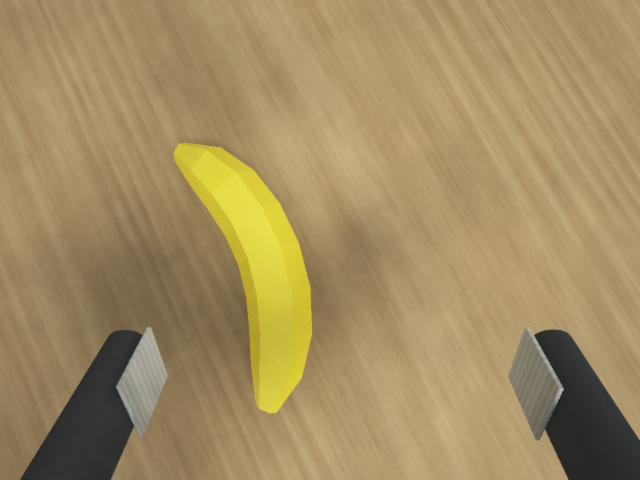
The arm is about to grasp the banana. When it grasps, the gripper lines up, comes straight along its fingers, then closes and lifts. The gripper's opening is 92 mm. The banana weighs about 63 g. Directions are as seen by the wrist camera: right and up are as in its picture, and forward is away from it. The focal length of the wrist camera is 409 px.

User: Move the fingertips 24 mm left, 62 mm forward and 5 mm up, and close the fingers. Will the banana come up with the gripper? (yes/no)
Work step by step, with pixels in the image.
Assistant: Open fingertips: (160, 299) and (383, 298)
Their height above the table: 37 mm
Way in: clear.
Between the pads: nothing. They close 7 mm short of it.
Answer: no

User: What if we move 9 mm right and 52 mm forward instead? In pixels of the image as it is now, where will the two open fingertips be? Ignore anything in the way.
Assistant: (235, 315) and (474, 314)

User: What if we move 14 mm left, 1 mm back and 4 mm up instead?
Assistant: (106, 336) and (462, 336)

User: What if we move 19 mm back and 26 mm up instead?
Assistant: (125, 257) and (559, 254)

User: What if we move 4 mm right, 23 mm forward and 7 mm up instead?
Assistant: (200, 309) and (493, 308)

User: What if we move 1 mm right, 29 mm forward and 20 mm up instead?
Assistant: (198, 268) and (476, 266)

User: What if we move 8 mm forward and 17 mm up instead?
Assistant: (171, 283) and (501, 282)

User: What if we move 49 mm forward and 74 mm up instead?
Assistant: (209, 123) and (453, 119)
